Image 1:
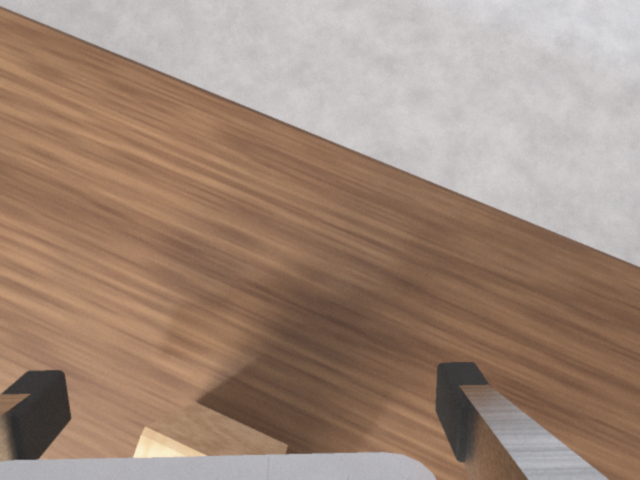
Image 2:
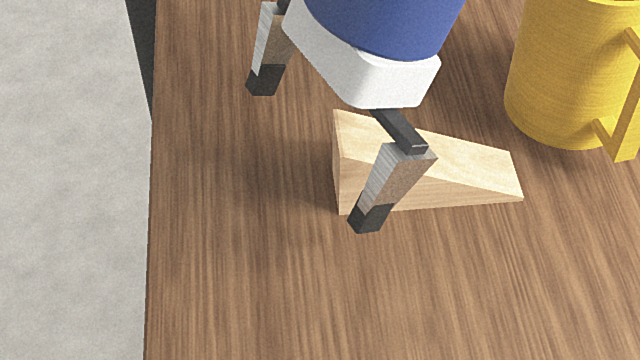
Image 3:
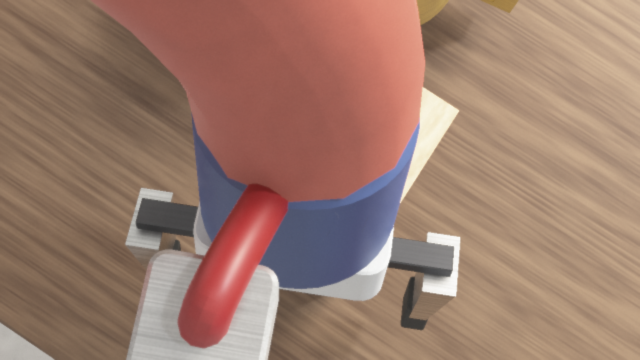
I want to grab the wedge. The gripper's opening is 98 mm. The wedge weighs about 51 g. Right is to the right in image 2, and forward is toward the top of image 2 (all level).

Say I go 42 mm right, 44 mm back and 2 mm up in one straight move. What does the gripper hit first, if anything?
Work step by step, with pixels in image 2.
Path of the gripper's tip: (307, 153) to (393, 217)
Height above the table: 31 mm to 33 mm
After 43 mm, a finger hits the wedge at (333, 121).
Answer: The wedge
